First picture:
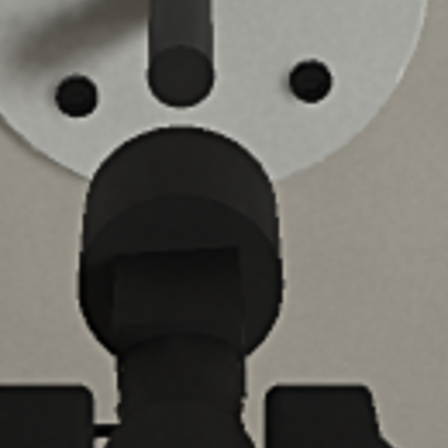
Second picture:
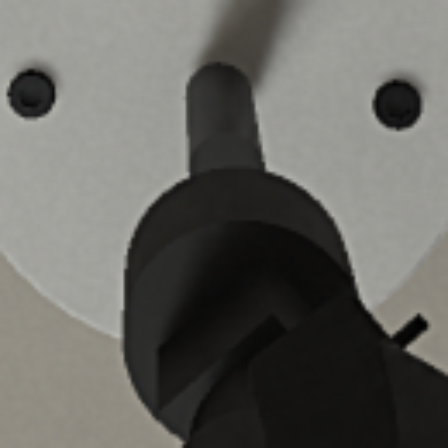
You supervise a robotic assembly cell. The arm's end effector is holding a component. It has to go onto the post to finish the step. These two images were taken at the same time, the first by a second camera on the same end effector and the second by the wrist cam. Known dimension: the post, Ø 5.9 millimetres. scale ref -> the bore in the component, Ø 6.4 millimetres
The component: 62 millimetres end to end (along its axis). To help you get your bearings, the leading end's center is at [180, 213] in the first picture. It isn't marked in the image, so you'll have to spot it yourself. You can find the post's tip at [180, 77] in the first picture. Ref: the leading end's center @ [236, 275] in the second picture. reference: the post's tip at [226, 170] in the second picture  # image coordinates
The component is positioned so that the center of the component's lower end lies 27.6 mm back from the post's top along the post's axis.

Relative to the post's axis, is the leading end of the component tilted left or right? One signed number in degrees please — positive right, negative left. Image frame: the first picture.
0

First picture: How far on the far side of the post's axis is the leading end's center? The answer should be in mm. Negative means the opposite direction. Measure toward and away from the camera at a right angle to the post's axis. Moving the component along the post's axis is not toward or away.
0.2
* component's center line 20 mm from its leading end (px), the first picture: [180, 335]
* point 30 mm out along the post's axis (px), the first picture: [181, 224]
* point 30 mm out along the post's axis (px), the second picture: [239, 289]
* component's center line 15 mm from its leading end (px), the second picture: [245, 351]
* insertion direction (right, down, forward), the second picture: [0.08, -0.10, 0.99]
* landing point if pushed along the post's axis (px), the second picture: [225, 167]
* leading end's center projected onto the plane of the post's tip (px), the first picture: [180, 79]
